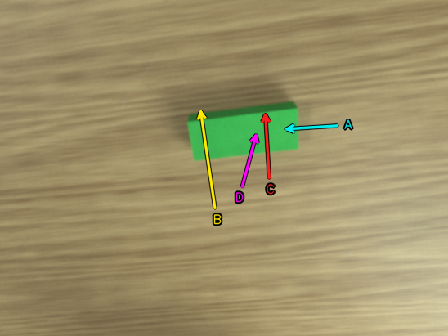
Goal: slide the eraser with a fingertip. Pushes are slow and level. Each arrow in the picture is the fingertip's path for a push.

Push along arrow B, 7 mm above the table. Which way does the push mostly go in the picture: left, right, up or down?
up

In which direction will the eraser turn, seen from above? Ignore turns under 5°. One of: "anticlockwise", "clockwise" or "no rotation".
clockwise
